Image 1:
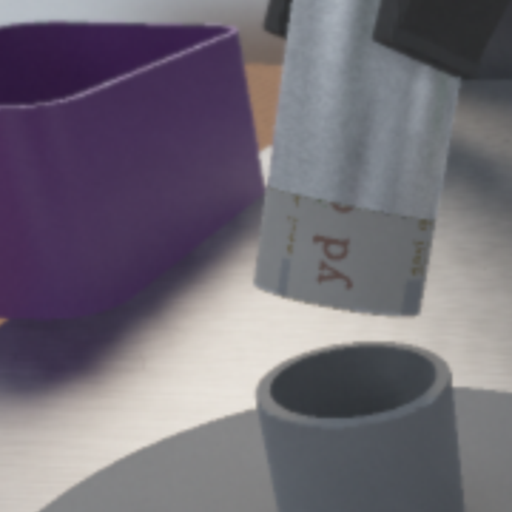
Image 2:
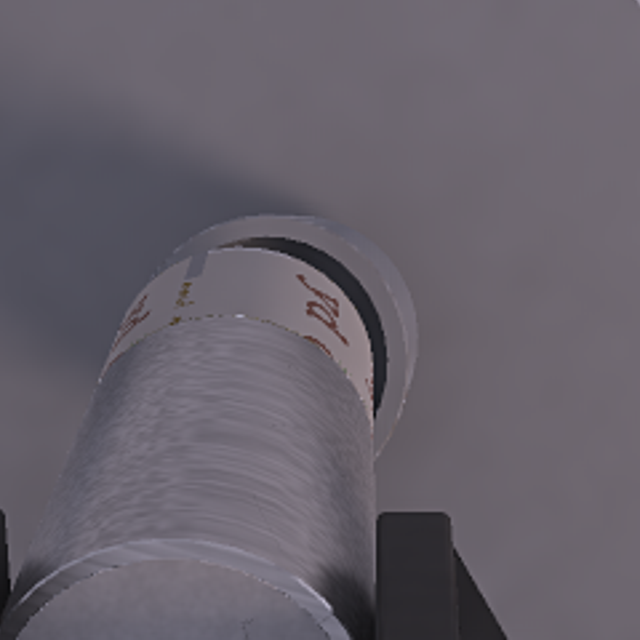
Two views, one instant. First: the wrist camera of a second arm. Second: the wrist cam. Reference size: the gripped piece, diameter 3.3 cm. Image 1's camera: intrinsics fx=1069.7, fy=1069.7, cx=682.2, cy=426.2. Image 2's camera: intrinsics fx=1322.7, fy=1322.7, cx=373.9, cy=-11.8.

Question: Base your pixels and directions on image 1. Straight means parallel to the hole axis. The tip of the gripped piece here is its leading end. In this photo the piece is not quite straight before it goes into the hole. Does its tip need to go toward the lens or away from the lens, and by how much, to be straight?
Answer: Away from the lens, 14°

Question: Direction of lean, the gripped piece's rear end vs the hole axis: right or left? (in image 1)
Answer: right

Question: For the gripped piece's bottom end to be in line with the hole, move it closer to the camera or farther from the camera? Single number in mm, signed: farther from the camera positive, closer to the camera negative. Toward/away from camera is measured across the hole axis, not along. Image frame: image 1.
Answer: +1

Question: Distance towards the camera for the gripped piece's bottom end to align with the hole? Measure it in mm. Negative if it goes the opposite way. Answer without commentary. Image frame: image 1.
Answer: -1
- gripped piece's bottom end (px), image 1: (338, 300)
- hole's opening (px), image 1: (354, 379)
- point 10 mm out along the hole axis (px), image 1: (348, 337)
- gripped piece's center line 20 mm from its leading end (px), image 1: (353, 203)
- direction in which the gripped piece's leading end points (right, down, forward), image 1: [-0.21, 0.96, 0.18]
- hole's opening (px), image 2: (264, 361)
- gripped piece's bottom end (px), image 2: (243, 367)
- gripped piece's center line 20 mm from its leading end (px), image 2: (227, 452)
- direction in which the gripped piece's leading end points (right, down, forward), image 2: [0.00, -0.20, 0.98]
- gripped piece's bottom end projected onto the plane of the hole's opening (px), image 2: (264, 353)
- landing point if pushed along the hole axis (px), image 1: (350, 381)
